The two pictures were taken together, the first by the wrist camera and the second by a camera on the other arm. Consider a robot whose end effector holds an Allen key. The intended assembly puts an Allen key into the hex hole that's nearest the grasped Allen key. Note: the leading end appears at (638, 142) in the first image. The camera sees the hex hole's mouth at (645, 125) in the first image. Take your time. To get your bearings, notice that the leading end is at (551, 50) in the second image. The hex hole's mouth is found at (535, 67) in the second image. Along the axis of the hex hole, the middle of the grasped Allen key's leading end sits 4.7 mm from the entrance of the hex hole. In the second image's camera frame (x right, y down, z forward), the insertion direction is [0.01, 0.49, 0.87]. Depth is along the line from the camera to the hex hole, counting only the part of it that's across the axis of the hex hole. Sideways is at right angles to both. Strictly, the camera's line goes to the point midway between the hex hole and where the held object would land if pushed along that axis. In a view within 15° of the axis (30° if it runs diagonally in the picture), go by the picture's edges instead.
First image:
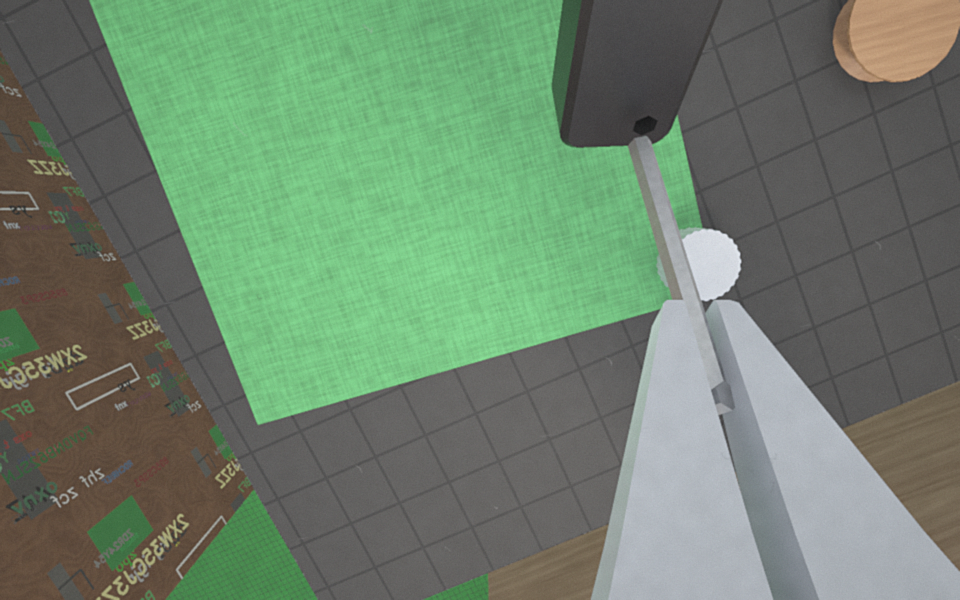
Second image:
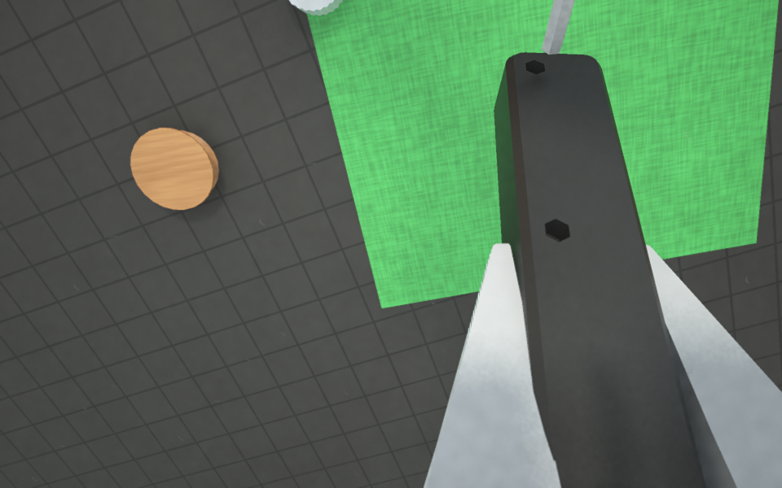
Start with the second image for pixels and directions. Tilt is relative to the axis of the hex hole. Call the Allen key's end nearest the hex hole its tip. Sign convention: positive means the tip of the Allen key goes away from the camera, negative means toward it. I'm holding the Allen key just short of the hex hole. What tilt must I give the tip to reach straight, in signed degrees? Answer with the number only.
3

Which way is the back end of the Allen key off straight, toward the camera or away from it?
Away from the camera, by 3°.

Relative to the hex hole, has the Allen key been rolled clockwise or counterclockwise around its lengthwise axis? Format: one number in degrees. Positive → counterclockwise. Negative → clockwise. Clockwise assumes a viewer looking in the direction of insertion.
-22

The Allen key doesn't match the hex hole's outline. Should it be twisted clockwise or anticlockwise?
anticlockwise

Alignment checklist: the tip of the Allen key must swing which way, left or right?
left

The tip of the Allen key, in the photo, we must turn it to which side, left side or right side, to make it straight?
left

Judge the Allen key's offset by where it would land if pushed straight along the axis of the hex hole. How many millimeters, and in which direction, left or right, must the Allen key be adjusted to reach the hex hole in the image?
2.2 mm, left

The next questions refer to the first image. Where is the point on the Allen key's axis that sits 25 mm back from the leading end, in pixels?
(673, 255)

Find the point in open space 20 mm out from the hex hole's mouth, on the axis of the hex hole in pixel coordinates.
(668, 204)

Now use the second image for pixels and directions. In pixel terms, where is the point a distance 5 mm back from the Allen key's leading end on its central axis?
(556, 28)

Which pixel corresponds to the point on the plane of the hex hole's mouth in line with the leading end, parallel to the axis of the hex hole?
(544, 68)

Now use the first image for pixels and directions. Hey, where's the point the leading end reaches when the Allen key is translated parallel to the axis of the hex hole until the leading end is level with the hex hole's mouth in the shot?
(634, 125)

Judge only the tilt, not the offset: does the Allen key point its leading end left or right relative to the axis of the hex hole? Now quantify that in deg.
left, 1 deg
